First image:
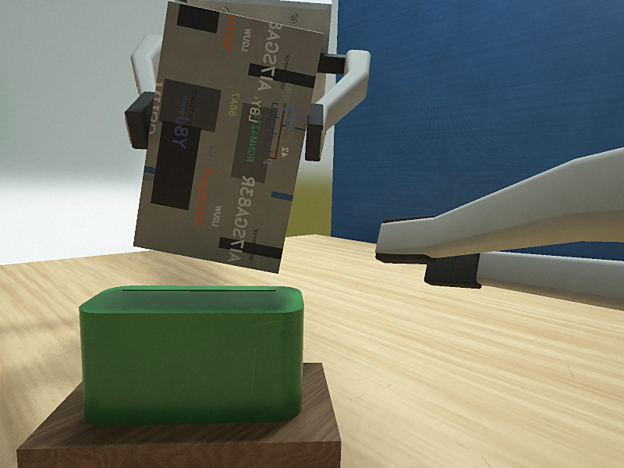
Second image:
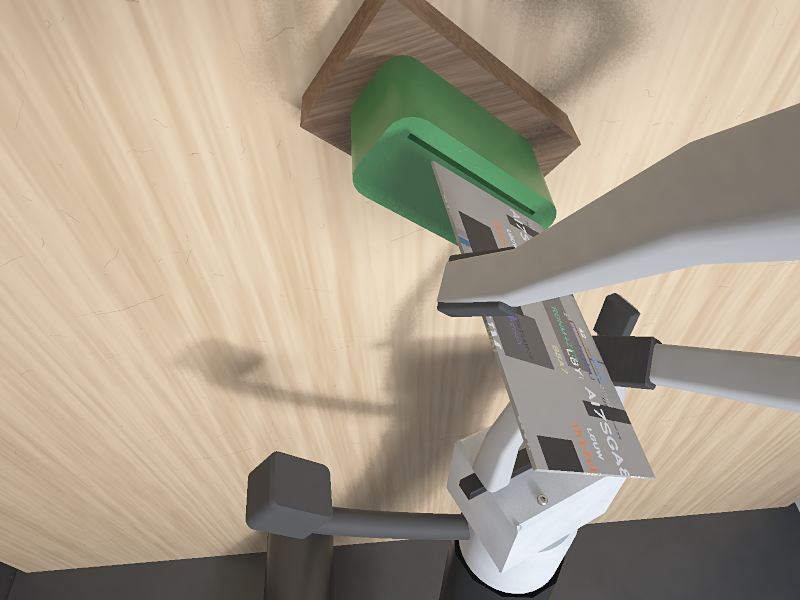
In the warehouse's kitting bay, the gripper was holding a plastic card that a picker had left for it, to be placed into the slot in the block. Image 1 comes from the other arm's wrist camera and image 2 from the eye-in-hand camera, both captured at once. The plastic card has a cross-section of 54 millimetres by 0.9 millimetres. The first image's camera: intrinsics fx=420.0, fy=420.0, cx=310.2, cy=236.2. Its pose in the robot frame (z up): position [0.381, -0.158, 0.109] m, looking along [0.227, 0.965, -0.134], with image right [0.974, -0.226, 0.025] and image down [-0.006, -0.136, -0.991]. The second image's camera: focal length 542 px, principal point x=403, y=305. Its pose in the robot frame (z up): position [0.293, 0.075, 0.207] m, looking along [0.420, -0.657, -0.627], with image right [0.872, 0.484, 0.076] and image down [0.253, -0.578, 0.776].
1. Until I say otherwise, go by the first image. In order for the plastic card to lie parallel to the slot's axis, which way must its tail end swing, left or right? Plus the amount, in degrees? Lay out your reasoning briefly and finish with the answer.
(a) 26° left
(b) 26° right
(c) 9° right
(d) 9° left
Tip at x=206, y=260
50 mm back along its center line: x=229, y=123
If it were straight, that would be at x=205, y=120
The difference has a component of 23.8 px right
At about 2.91 px/mm, that's 23.8 / 2.91 = 8.2 mm
Its tail end leans asin(8.2 / 50) = 9° that way, so its tip points left
=> d
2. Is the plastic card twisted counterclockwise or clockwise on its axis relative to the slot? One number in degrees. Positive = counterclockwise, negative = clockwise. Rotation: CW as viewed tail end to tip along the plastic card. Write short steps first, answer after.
Across its tip, its midline runs from x=137, y=246 to x=274, y=273
Matched to the slot, that would run from x=135, y=247 to x=274, y=272
So it's rolled about 4° clockwise
=> -4
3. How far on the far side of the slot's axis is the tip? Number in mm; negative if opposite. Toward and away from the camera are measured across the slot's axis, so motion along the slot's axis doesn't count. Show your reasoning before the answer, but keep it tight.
The first image: tip at x=206, y=260, slot at x=200, y=290
The second image: tip at x=492, y=197, slot at x=476, y=177
Let g be the gap along the axis, d the offset away from the first image's camera, and s the offset to the right in the first image
s ≈ 2.3 mm
In the first image it looks 11.0 mm out along the axis: 0.97 g + 0.26 d = 11.0
In the second image it looks 7.0 mm out along the axis: 0.64 g - 0.54 d + 0.55 s = 7.0
Solving: g = 10.8 mm, d = 2.1 mm
=> 2.1
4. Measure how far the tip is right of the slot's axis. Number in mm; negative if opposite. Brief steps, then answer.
Tip at x=206, y=260, slot at x=200, y=290
Gap along the axis ≈ 10.8 mm
Pushed straight in, it lands at x=206, y=288
Its miss has a component of 6.4 px right
Scale that way ≈ 2.8 px/mm
Offset = 6.4 / 2.8 = 2.3 mm
=> 2.3
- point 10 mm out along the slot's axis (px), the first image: x=199, y=263
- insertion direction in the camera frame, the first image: [-0.03, 0.99, 0.13]
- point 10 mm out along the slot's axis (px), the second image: x=481, y=198
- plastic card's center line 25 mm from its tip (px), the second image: x=517, y=261
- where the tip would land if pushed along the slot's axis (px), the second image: x=485, y=175
